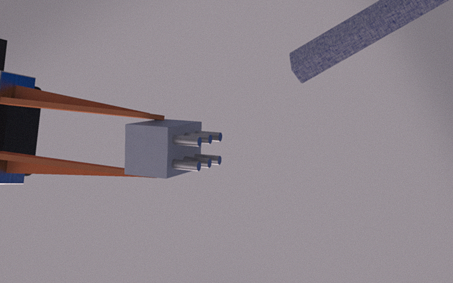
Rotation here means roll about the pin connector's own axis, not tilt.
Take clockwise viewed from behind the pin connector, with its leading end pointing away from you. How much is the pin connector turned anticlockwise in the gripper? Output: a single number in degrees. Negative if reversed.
-8.5
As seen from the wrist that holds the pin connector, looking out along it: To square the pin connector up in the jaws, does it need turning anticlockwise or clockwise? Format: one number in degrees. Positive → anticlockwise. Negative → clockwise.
8.5
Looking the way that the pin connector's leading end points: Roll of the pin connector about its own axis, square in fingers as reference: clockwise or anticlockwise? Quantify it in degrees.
Clockwise, 8.5°
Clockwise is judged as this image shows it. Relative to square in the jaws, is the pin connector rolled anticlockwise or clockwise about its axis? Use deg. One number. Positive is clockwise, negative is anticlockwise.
-8.5
